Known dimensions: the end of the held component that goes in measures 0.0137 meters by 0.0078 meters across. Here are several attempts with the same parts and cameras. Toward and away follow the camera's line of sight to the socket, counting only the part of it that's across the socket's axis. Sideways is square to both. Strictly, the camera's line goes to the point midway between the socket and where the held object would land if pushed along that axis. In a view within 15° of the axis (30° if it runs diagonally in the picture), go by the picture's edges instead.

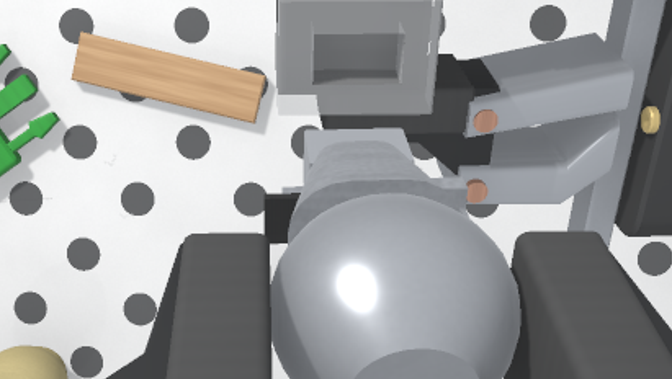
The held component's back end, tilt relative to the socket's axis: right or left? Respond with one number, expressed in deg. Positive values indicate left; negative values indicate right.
-2
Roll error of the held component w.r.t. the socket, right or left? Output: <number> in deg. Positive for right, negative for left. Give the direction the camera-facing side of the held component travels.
0
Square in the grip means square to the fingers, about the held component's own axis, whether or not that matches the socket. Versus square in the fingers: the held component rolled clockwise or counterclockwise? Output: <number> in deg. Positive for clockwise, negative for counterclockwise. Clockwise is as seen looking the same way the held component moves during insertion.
0
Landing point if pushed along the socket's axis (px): (337,79)
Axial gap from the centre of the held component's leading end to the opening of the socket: 26.6 mm

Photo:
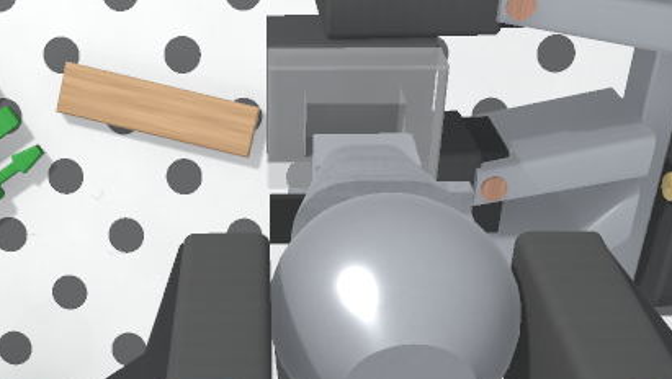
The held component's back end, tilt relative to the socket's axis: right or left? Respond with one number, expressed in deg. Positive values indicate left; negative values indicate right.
0
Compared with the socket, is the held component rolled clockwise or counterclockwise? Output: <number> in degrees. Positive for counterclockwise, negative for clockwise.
0
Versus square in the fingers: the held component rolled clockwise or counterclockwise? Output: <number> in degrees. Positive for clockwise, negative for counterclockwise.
0
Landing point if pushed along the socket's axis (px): (355,130)
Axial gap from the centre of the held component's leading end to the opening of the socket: 8.4 mm

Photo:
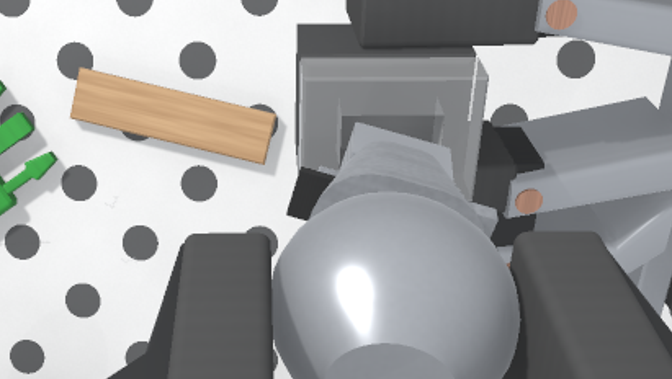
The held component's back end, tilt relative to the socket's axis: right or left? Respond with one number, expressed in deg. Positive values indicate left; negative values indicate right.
7
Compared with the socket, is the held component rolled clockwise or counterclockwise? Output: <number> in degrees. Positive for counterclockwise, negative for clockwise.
-14
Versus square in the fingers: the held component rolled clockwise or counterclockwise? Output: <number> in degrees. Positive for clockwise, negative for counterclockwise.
14
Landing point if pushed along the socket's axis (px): (389,141)
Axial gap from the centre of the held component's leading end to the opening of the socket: 4.9 mm

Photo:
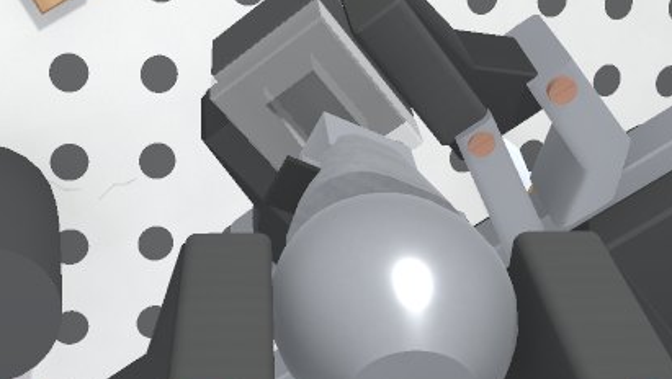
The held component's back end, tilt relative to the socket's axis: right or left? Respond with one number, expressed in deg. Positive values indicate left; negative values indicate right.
0
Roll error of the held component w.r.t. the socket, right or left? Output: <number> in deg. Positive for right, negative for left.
-26
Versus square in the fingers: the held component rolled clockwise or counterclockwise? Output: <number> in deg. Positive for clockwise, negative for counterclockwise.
25
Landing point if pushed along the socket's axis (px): (346,120)
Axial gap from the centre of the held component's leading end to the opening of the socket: 8.8 mm

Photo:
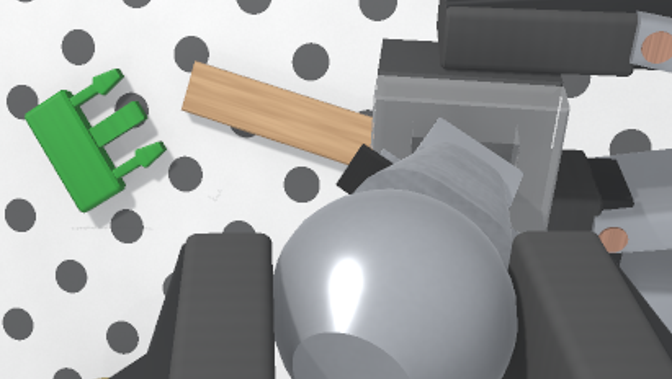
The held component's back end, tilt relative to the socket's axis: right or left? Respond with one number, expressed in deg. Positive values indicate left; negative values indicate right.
14
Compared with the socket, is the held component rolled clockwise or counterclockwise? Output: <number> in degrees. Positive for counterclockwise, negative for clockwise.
-26
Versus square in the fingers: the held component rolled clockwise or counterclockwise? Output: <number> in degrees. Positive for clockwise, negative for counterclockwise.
26
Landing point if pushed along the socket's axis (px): (466,156)
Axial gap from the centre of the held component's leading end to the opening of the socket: 2.0 mm

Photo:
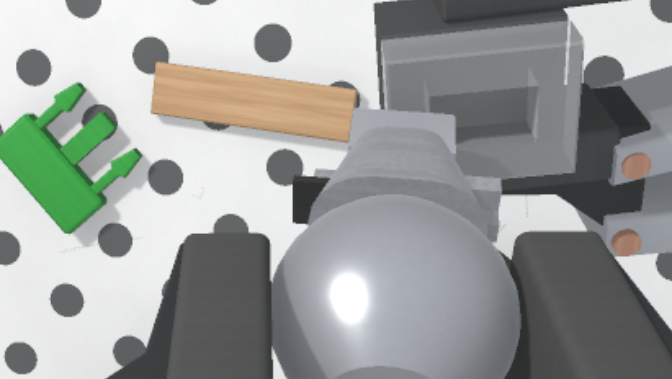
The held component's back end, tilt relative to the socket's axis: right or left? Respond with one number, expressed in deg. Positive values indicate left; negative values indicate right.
8
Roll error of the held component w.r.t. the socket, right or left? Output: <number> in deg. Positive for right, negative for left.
7
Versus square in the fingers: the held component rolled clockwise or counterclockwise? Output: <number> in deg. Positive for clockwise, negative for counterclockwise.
-1
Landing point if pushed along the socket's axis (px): (400,127)
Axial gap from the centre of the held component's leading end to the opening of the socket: 1.7 mm

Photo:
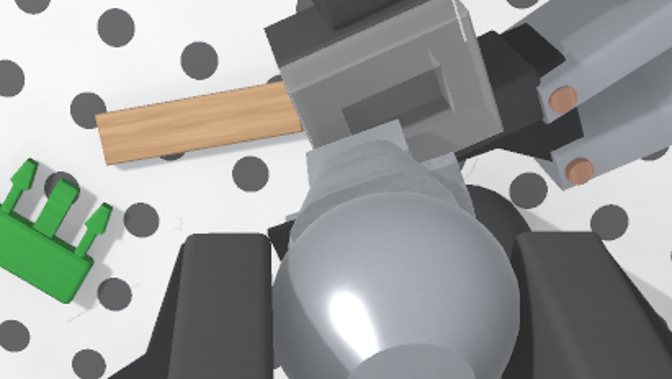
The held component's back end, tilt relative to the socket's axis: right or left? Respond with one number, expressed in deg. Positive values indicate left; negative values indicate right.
6
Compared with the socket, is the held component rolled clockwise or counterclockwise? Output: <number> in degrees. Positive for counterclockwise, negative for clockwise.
-1
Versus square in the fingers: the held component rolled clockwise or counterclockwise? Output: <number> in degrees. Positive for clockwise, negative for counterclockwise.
-22
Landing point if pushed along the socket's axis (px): (358,152)
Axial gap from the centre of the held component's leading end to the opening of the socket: 1.2 mm

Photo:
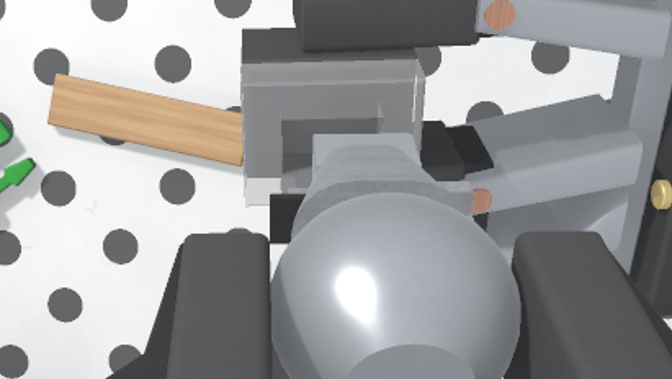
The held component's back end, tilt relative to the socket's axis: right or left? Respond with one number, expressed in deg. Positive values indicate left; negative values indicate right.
0
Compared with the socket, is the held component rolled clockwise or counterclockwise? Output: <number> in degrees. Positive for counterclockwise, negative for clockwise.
-1
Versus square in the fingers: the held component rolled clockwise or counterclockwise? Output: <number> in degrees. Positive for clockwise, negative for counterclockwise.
0
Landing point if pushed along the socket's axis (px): (357,141)
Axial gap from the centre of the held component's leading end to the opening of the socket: 4.8 mm
